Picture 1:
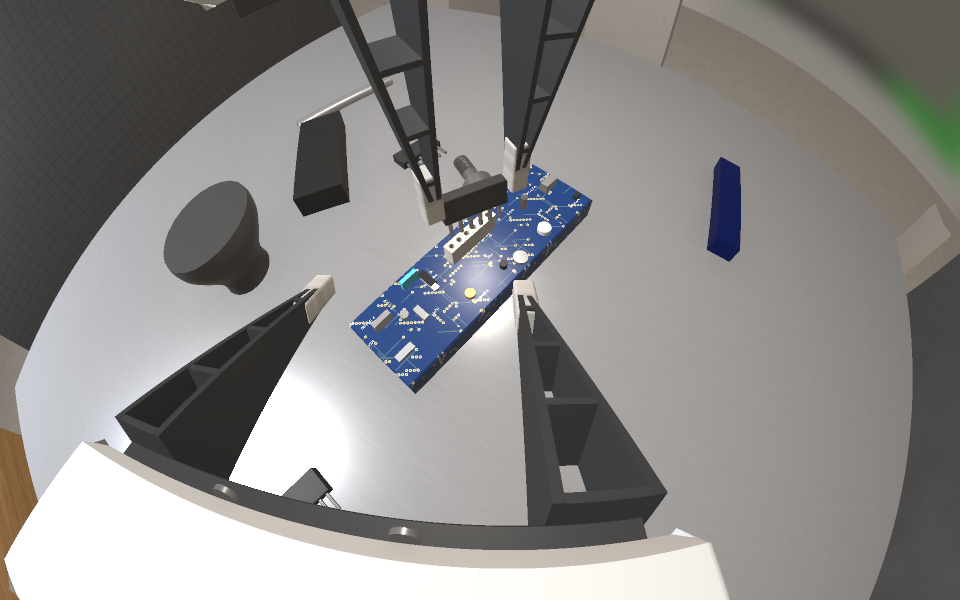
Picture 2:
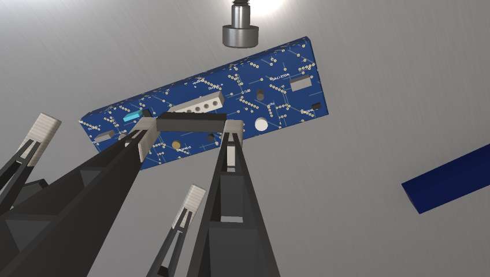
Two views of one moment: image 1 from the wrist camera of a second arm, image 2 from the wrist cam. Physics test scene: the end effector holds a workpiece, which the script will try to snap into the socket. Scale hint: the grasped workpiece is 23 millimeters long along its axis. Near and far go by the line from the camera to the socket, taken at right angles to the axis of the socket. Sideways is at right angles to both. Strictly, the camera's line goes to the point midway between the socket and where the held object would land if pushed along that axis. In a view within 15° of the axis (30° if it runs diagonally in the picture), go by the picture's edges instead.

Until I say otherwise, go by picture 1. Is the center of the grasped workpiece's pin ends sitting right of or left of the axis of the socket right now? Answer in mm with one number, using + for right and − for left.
2.9
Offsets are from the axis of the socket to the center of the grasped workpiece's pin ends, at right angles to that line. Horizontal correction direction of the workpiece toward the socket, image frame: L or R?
L
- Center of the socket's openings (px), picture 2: (193, 110)
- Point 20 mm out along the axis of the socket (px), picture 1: (468, 202)
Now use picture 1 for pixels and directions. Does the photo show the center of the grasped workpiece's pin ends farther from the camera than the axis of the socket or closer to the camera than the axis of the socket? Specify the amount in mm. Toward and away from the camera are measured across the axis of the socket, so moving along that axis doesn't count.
Farther, 0.5 mm
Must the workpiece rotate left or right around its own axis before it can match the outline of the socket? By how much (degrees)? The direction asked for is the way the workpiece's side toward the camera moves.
Right, 21°
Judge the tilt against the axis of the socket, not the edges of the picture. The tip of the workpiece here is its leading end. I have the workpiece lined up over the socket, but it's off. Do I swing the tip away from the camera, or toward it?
Away from the camera.
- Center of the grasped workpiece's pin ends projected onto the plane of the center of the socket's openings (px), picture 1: (476, 228)
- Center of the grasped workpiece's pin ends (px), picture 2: (198, 113)
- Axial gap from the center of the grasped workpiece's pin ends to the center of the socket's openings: 2.3 mm
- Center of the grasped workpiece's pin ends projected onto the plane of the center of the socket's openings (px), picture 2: (199, 112)
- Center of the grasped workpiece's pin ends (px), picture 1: (476, 225)
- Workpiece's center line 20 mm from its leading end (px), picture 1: (472, 193)
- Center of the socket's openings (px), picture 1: (470, 229)
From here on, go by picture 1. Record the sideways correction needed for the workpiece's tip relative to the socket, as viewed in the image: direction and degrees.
Left, 2°
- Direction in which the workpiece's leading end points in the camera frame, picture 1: [0.07, 0.56, 0.82]
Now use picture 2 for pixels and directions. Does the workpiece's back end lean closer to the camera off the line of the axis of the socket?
Yes
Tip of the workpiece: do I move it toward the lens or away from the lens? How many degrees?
Toward the lens, 8°
